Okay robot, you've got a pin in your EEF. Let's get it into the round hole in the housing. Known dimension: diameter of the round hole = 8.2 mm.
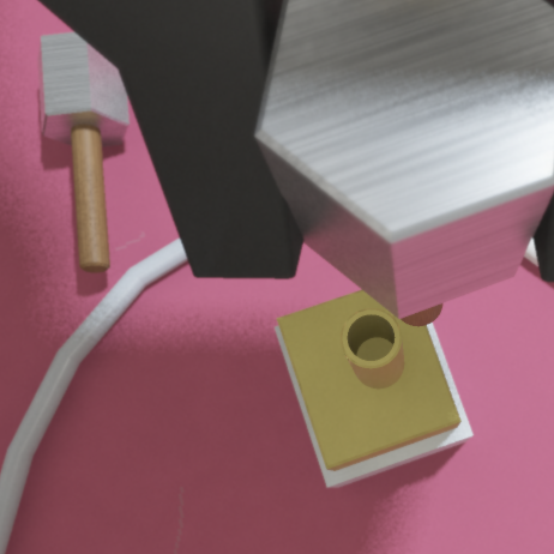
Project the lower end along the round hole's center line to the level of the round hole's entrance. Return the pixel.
(417, 334)
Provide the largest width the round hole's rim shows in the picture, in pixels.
48 px
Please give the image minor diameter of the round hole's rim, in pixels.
46 px
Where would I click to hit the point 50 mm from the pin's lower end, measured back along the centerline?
(419, 141)
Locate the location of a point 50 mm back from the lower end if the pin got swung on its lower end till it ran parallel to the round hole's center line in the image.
(419, 141)
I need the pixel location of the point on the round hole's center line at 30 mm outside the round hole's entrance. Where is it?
(357, 291)
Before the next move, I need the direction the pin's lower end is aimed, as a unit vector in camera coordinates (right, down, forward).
[-0.02, 0.16, 0.99]
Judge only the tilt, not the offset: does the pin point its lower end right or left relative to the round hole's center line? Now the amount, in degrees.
0 degrees
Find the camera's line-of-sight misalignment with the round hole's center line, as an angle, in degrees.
12 degrees
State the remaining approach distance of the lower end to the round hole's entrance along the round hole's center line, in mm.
Hard to tell when looking along the axis: about 11 to 25 mm. A look from the side would settle it.
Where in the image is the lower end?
(418, 303)
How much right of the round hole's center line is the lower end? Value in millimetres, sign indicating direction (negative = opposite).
8
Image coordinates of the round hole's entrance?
(371, 337)
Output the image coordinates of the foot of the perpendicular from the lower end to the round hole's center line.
(361, 306)
